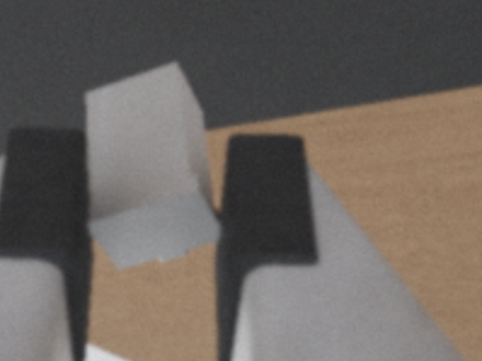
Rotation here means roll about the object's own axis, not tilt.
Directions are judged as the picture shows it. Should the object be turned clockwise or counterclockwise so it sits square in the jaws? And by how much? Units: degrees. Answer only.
clockwise, 23°
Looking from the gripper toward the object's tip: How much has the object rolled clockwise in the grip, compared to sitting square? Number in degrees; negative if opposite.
-23
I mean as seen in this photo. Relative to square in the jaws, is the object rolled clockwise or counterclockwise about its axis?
counterclockwise
